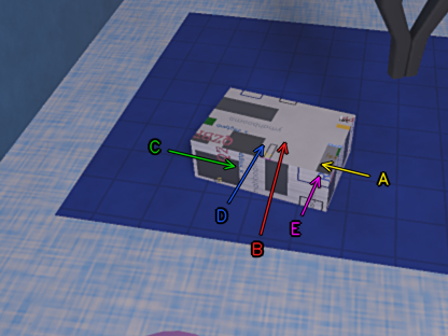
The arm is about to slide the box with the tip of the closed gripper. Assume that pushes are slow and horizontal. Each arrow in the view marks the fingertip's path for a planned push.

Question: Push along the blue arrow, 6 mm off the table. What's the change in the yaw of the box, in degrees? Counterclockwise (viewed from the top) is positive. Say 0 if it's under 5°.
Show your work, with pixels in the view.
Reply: The push goes from (228, 202) to (262, 146).
In the view, it goes mostly up.
The center of mass is at (275, 145). Projected to the push's height, it's at (275, 157).
The push's line passes left of the center of mass.
Pushing up, left of the center of mass, turns it clockwise.
Answer: -21
